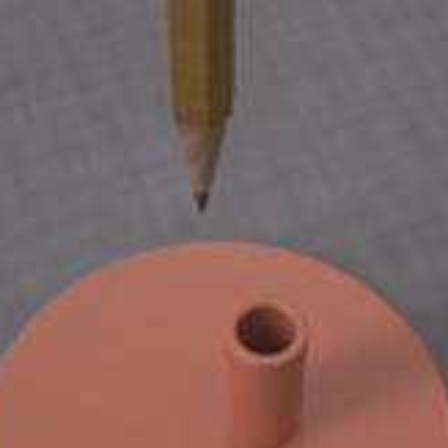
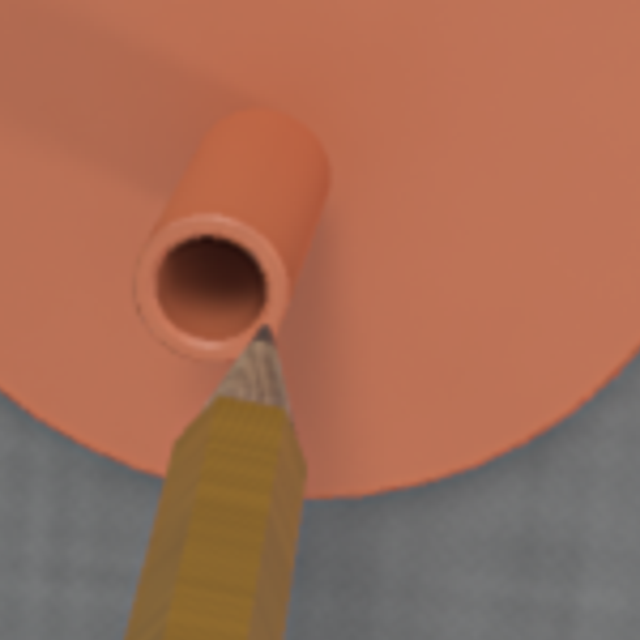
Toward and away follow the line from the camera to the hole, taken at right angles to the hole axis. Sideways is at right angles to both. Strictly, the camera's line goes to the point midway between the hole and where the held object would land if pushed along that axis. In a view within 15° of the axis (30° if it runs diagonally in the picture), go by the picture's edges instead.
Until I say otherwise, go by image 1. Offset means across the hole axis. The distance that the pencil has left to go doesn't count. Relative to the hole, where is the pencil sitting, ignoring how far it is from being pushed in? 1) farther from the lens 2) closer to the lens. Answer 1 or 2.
1

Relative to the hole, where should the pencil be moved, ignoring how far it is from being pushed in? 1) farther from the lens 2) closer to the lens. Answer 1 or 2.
2

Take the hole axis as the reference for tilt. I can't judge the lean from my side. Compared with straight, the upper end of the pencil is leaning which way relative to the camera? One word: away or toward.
away

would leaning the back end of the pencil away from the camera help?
no

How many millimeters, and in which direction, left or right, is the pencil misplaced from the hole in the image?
11 mm, left
